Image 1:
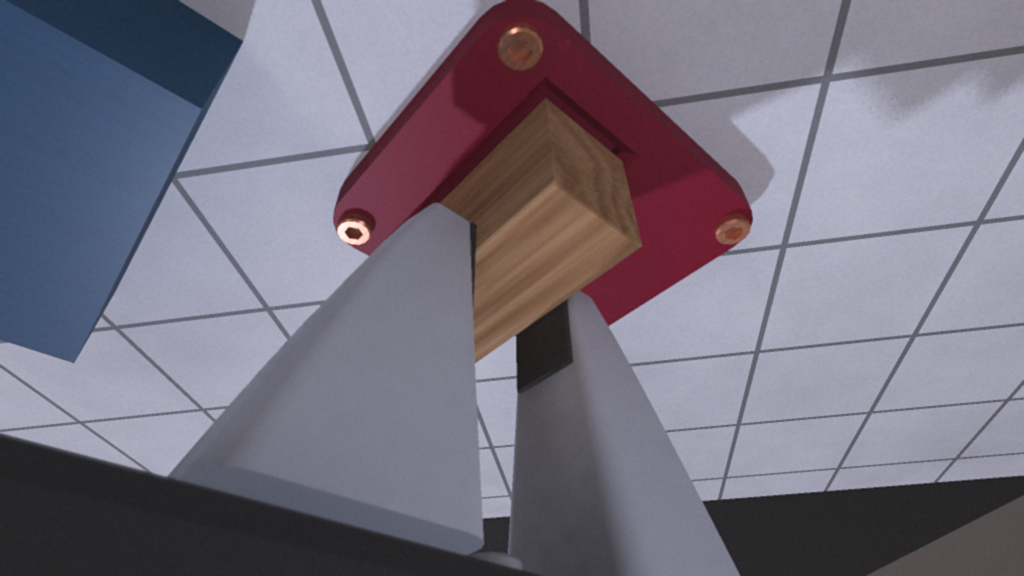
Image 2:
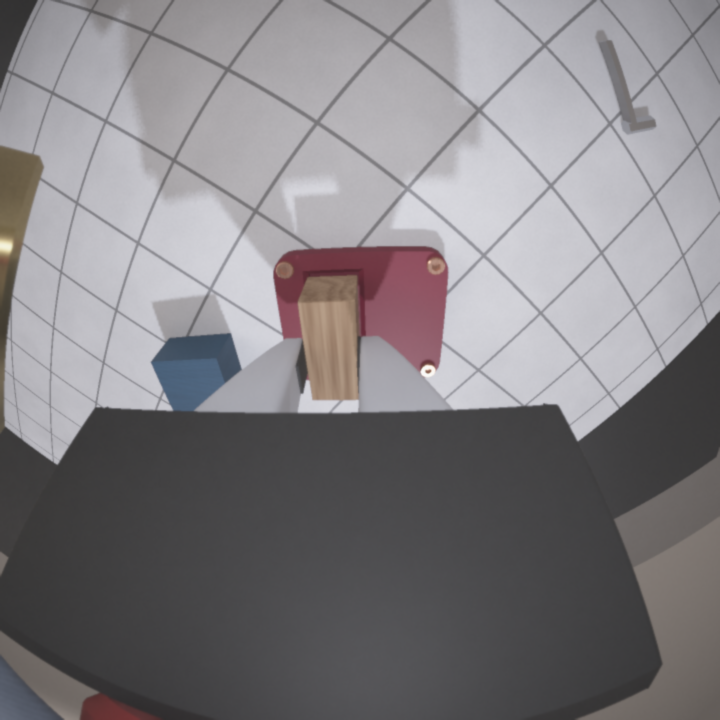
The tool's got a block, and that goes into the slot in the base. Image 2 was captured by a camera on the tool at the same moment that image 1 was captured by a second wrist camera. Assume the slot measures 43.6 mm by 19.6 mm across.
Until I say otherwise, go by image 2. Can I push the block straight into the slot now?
Yes. It's lined up and straight, so slide it straight in.
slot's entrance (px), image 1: (503, 201)
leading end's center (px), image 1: (503, 204)
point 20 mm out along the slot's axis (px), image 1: (504, 277)
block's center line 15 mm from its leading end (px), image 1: (503, 259)
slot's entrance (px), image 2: (336, 323)
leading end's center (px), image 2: (336, 324)
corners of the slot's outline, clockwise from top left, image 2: (307, 275), (358, 273), (362, 366), (318, 367)
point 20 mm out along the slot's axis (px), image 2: (332, 350)
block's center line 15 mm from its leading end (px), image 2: (333, 344)
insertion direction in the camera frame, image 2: [0.00, -0.58, 0.82]
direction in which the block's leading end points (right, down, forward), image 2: [0.01, -0.58, 0.81]
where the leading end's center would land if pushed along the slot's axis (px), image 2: (336, 323)
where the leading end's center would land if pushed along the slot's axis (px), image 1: (503, 200)
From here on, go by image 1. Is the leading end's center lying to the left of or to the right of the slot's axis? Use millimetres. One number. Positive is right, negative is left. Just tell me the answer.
0
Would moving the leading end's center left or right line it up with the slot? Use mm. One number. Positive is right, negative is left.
0
